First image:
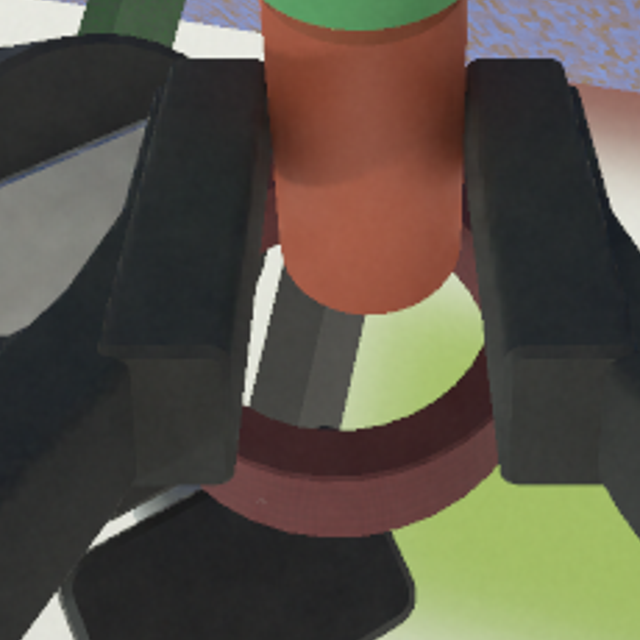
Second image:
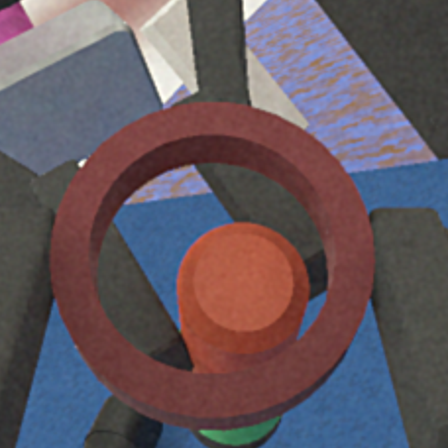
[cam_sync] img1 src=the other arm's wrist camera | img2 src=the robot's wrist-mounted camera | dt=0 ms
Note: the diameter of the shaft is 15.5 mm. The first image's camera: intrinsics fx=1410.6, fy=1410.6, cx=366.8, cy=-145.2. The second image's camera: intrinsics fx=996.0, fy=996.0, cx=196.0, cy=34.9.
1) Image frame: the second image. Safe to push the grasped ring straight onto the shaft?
Yes. It's lined up and straight, so slide it straight on.
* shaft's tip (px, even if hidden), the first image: [370, 253]
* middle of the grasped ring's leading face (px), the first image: [339, 290]
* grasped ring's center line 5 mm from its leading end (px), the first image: [341, 326]
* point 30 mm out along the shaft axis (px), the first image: [376, 446]
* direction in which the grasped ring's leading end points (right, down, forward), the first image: [-0.01, -0.81, -0.59]
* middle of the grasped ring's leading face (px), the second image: [212, 270]
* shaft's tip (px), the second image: [243, 281]
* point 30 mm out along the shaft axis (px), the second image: [252, 182]
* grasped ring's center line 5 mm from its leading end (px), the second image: [211, 256]
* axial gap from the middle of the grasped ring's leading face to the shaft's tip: 1.9 mm
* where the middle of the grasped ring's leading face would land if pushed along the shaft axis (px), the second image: [212, 275]
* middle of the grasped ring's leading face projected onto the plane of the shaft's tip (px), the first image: [339, 277]
